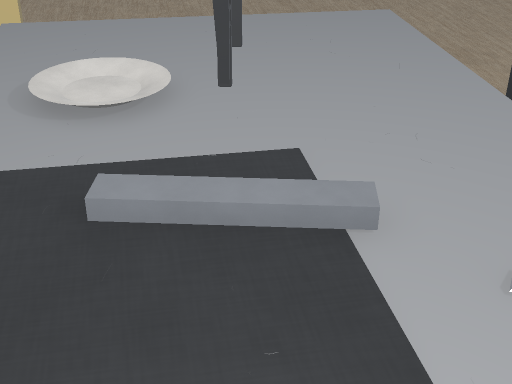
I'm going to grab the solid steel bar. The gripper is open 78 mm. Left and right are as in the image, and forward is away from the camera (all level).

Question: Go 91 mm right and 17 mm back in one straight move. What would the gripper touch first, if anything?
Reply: Nothing
